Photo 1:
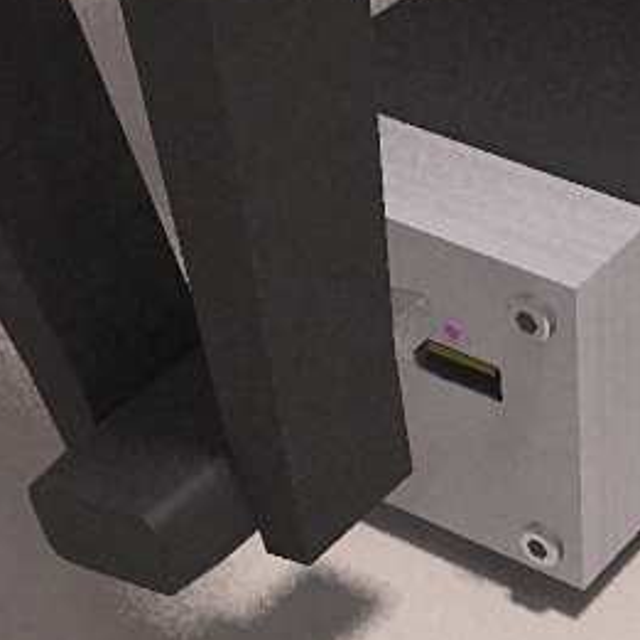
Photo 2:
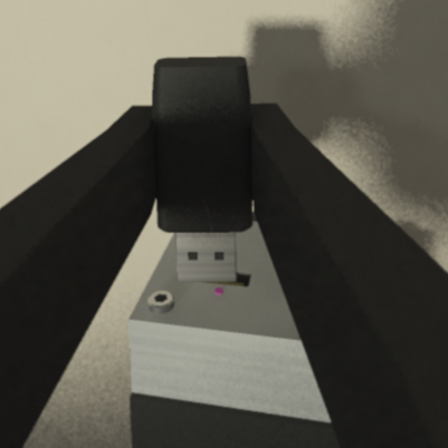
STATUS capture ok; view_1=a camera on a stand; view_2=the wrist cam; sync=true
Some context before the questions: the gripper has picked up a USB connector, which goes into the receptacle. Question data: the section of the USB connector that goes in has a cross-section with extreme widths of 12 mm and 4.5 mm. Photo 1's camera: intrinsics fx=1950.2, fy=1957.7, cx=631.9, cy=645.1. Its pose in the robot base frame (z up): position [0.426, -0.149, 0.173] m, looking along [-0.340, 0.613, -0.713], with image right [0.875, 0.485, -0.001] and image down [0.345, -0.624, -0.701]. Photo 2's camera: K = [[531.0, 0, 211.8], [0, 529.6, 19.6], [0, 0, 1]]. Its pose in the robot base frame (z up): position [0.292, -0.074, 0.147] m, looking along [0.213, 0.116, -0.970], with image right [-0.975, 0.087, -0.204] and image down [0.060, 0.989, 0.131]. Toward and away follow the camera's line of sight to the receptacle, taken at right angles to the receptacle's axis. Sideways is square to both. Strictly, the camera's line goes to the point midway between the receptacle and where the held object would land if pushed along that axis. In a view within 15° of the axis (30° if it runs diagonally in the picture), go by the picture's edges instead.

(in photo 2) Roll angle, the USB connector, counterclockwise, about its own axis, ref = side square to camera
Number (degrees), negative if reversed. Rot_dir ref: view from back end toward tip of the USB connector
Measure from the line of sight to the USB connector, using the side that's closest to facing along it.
-3
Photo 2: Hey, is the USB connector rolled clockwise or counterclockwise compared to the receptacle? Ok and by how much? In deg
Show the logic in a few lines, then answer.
Across its tip, its midline runs from x=178, y=275 to x=236, y=275
Matched to the receptacle, that would run from x=178, y=272 to x=236, y=278
So it's rolled about 10° counterclockwise
So: Counterclockwise, 10°
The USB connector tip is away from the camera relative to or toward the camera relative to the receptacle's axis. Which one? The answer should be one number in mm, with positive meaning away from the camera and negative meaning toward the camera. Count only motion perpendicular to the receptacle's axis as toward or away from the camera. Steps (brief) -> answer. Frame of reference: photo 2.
Photo 2: tip at x=207, y=275, receptacle at x=223, y=277
Photo 1: tip at x=391, y=302, receptacle at x=457, y=368
Let g be the gap along the axis, d the offset away from photo 2's camera, and s the offset to the right in photo 2
s ≈ -3.5 mm
In photo 2 it looks 0.4 mm out along the axis: 0.84 g + 0.55 d + 0.01 s = 0.4
In photo 1 it looks -9.8 mm across the axis (down is positive): 0.79 d - 0.62 s = -9.8
Solving: g = 10.4 mm, d = -15.2 mm
So: -15.2
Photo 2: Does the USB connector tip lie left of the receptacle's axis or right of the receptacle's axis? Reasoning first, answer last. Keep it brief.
Tip at x=207, y=275, receptacle at x=223, y=277
Gap along the axis ≈ 10.6 mm
Pushed straight in, it lands at x=208, y=322
Its miss has a component of 16.0 px left
Scale that way ≈ 4.51 px/mm
Offset = 16.0 / 4.51 = 3.5 mm
So: Left
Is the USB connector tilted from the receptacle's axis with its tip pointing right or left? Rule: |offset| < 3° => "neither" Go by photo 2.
neither
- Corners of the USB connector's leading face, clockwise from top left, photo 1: x=344, y=275, x=430, y=293, x=439, y=330, x=354, y=311
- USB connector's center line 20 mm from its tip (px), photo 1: x=271, y=400
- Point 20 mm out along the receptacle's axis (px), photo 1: x=350, y=461
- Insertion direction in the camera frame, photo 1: [0.54, -0.60, 0.59]
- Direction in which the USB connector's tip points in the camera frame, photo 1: [0.54, -0.60, 0.59]
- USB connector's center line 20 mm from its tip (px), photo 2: x=204, y=182
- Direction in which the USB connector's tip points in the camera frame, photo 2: [0.03, 0.99, 0.13]
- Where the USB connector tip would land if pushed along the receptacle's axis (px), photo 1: x=449, y=254
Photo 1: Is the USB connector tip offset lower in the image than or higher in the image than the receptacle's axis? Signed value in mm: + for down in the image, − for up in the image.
-10.2
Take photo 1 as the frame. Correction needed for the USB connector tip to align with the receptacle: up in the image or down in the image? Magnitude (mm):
Down, 10.2 mm
